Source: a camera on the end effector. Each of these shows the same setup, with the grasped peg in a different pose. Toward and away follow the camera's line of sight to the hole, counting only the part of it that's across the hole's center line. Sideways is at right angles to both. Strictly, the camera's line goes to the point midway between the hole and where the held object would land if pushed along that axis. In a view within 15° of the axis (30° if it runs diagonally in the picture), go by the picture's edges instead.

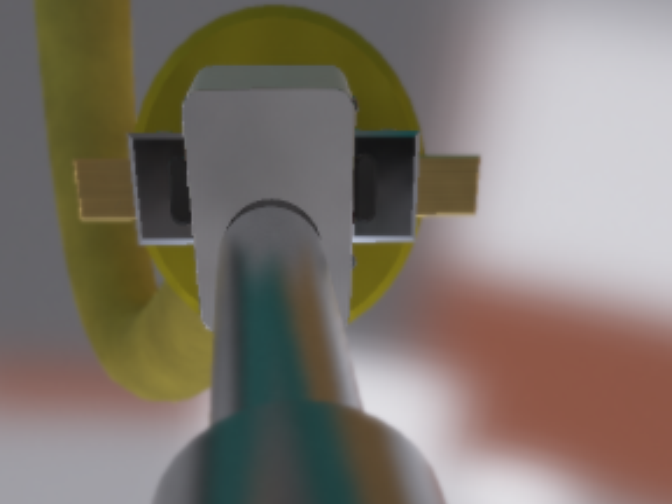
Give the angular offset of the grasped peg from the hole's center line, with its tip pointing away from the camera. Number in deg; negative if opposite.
0
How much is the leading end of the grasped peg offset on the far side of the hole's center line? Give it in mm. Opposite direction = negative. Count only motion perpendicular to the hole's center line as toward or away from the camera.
-2.7
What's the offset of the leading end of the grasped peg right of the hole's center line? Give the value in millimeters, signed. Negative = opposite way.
-0.2
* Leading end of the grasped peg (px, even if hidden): (270, 261)
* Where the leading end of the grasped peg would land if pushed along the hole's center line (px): (271, 235)

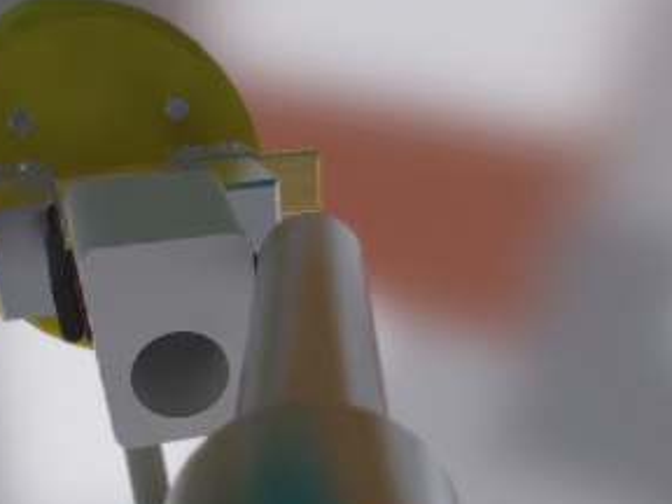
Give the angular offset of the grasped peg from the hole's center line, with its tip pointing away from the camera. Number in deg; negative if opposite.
16
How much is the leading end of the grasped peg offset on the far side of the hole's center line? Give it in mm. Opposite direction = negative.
-9.8
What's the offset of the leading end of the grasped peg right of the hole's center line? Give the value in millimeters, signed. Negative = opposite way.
24.5
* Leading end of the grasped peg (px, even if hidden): (311, 266)
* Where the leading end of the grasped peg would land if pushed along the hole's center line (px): (305, 255)

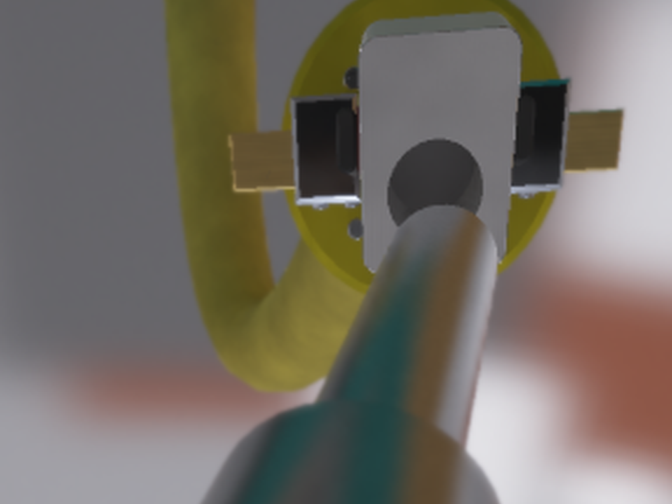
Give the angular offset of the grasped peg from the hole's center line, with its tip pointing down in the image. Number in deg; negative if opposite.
-1
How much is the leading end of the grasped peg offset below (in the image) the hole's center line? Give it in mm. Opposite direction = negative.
1.6
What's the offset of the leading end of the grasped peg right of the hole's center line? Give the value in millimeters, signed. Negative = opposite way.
0.2
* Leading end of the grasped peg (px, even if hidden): (442, 260)
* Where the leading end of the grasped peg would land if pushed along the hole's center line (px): (435, 203)

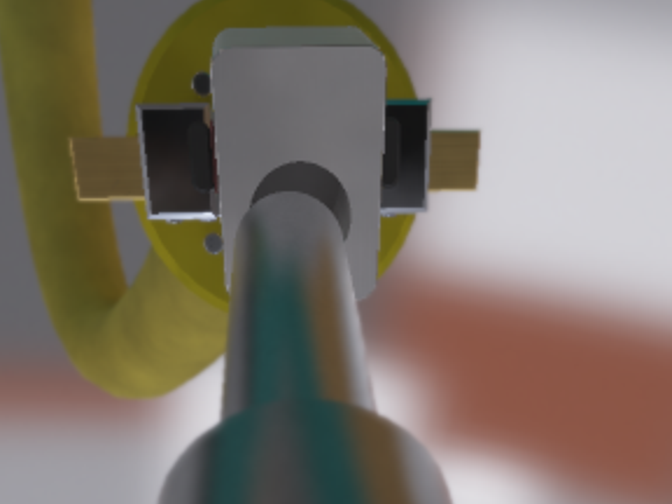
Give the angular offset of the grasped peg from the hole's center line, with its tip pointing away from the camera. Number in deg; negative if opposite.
-1
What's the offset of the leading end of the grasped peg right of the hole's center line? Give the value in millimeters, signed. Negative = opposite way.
-2.4
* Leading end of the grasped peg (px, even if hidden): (289, 246)
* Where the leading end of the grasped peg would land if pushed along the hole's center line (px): (284, 219)

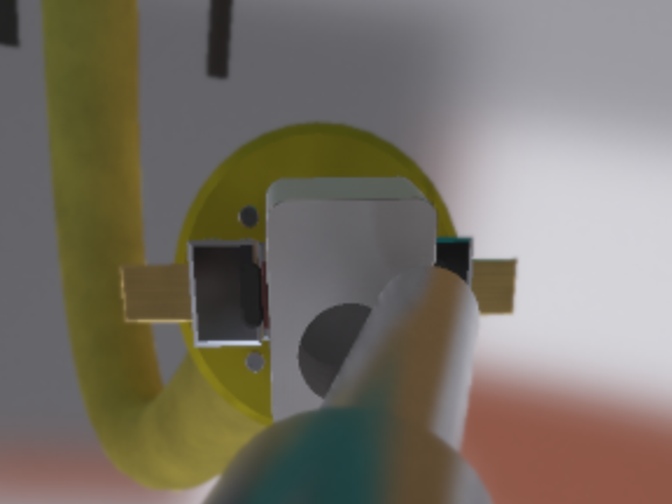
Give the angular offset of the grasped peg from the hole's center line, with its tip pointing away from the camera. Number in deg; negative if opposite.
6
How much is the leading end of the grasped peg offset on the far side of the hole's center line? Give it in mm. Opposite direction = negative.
-1.5
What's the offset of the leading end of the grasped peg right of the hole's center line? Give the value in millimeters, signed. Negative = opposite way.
12.8
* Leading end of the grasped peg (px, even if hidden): (426, 318)
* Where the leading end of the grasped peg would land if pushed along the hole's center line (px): (422, 311)

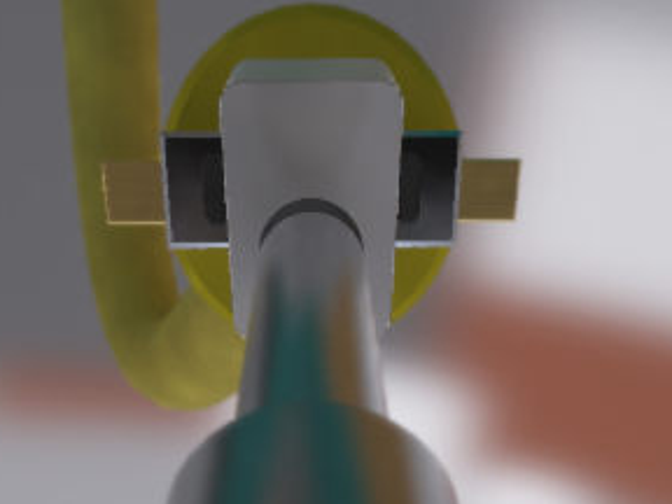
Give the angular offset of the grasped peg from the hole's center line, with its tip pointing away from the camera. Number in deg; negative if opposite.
0
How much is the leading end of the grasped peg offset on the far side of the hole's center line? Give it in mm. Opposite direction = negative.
0.0
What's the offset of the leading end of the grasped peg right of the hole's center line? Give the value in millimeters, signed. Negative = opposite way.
0.0
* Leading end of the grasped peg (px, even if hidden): (311, 266)
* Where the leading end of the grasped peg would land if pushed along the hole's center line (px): (311, 256)

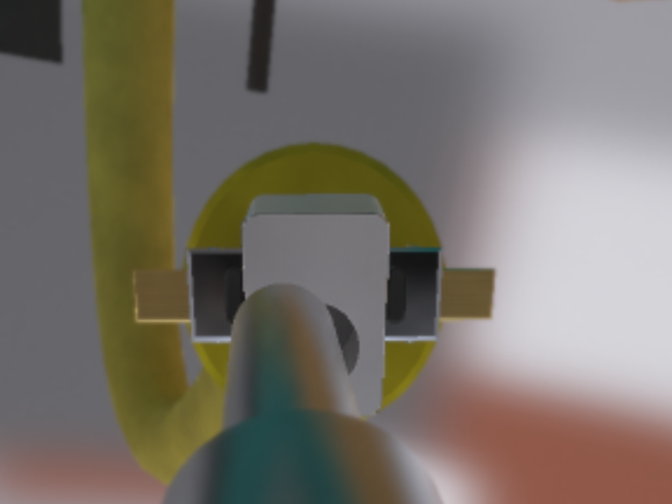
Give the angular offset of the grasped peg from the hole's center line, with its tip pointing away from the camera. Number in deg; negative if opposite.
2
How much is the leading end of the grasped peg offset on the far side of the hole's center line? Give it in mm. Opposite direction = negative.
-8.4
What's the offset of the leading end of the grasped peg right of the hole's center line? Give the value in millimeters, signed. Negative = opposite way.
-5.4
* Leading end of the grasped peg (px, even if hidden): (282, 334)
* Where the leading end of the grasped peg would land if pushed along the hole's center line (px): (286, 298)

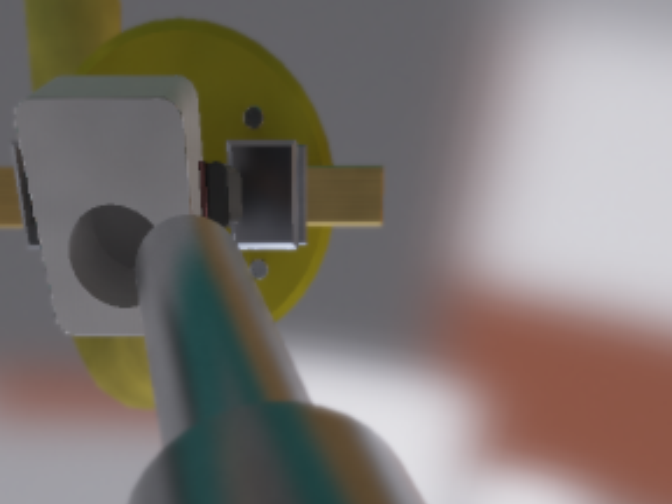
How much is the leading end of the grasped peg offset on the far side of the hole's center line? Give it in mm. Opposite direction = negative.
-9.8
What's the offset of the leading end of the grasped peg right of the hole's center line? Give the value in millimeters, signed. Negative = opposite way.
9.8
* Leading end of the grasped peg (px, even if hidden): (189, 269)
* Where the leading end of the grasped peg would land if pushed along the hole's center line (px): (200, 235)
